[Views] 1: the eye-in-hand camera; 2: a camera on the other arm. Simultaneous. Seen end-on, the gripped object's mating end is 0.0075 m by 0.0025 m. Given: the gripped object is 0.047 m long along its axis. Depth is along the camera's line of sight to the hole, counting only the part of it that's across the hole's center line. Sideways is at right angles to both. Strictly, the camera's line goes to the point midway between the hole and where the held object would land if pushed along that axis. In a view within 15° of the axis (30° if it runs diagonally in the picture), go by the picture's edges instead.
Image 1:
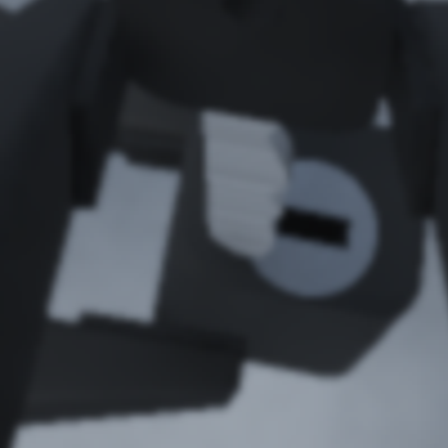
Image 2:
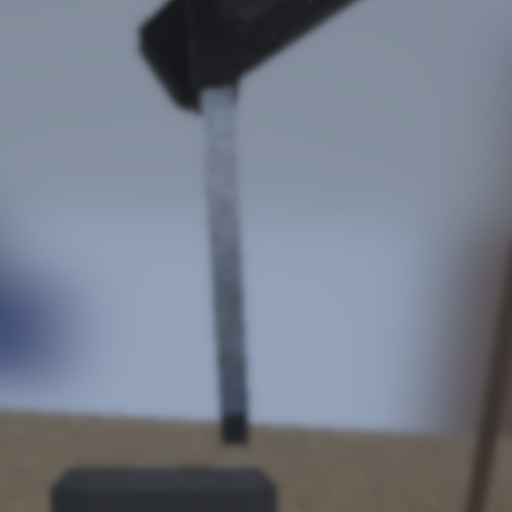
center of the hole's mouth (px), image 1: (309, 226)
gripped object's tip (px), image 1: (251, 242)
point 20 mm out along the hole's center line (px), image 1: (347, 152)
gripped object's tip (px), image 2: (235, 444)
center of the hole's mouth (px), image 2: (194, 466)
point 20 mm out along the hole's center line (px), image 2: (195, 248)
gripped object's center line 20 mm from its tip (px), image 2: (221, 202)
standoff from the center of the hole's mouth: 2.1 mm
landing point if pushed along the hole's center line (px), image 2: (234, 468)
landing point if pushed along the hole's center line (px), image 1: (249, 249)
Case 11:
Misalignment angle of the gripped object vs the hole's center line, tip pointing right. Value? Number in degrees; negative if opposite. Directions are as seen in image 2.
4
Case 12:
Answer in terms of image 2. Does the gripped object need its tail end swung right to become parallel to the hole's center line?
yes
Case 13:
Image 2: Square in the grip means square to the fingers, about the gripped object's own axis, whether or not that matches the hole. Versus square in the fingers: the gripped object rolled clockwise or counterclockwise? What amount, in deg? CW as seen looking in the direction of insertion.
10° clockwise
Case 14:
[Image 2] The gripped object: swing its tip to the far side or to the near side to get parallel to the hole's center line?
near side
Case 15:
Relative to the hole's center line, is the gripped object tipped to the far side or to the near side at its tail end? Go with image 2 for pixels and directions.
near side
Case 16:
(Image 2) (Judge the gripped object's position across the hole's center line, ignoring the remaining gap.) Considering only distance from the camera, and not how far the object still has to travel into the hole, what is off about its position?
It is too close to the camera
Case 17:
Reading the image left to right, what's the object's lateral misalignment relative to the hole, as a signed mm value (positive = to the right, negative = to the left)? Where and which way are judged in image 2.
+3.8 mm
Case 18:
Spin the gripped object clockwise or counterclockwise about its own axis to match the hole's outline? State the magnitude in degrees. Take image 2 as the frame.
2° counterclockwise
